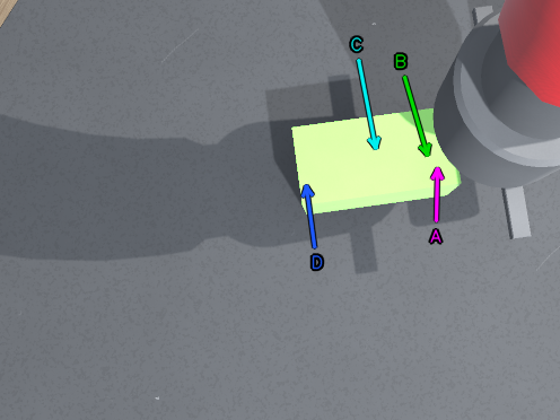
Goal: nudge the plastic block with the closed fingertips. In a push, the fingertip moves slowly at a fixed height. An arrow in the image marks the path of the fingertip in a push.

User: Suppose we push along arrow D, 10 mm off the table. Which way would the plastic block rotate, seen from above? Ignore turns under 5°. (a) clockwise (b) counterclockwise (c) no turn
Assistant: a

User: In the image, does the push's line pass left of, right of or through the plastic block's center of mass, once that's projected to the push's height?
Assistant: Left of it

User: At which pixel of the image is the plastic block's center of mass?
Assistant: [373, 163]

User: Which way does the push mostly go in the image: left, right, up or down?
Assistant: up

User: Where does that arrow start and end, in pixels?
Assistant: From [314, 246] to [306, 186]
